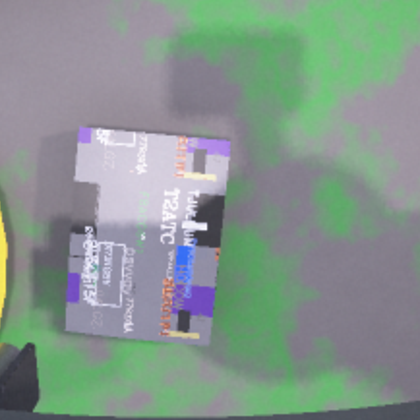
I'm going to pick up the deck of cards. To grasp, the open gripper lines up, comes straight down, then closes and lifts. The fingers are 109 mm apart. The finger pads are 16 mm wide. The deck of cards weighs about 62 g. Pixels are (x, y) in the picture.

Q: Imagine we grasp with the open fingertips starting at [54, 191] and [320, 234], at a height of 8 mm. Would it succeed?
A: Yes.
